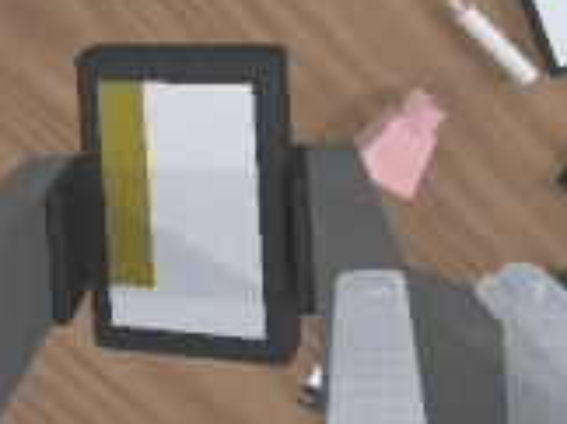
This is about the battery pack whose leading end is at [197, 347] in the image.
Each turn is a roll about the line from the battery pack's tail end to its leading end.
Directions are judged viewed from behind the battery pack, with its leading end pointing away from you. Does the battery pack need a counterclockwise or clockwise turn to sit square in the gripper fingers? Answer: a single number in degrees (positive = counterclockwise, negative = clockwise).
+12.9
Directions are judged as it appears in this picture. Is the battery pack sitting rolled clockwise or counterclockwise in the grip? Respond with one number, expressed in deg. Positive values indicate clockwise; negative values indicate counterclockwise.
+12.9
